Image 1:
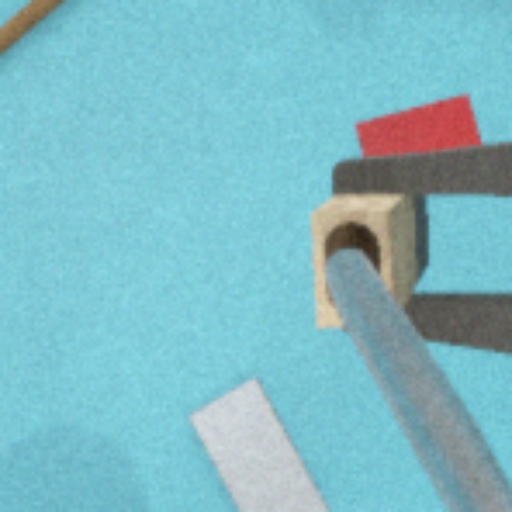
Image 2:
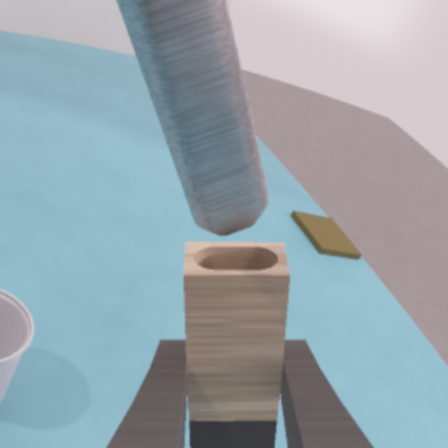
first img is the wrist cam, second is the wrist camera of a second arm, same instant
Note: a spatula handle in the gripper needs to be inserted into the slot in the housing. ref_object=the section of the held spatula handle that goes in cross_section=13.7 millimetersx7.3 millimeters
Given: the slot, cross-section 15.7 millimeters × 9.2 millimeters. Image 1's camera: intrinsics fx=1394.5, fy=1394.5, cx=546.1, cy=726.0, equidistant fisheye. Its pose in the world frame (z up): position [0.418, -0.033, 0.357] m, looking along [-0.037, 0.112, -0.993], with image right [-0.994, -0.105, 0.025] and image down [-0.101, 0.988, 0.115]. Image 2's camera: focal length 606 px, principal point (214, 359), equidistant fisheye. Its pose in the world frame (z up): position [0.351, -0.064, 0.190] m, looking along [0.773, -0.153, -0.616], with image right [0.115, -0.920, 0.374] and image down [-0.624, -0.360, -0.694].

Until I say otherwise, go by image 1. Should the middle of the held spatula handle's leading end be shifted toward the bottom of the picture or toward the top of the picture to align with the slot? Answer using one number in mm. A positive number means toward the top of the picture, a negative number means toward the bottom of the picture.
0.3

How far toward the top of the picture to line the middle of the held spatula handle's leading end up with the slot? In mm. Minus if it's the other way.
0.3

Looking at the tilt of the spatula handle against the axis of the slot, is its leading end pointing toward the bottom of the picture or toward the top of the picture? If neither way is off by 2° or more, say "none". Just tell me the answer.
up

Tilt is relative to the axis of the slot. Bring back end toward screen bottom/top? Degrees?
Toward screen top, 12°

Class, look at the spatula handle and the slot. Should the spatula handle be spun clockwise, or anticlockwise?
clockwise

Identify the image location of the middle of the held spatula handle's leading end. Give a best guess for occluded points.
(348, 279)

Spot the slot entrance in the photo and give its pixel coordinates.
(352, 269)

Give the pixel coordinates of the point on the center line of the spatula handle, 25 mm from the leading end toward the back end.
(386, 342)

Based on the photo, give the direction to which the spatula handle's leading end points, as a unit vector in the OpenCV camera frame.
[-0.33, -0.62, 0.71]

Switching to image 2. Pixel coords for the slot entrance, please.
(235, 257)

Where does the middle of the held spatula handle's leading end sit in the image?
(235, 223)

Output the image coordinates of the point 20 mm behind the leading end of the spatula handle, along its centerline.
(211, 137)

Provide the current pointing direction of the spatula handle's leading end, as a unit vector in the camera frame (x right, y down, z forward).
[0.20, 0.50, 0.84]

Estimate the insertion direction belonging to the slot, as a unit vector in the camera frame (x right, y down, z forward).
[0.00, 0.78, 0.63]

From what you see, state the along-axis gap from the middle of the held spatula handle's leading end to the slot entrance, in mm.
7.4

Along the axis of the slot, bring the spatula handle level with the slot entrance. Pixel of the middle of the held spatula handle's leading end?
(234, 259)

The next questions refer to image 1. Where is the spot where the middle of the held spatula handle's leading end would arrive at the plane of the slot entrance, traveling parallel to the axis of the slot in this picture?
(355, 271)

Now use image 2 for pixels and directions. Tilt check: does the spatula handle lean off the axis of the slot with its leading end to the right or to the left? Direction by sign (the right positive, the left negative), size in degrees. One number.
11

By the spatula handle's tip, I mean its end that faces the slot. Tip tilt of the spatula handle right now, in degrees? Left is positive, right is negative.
-11°
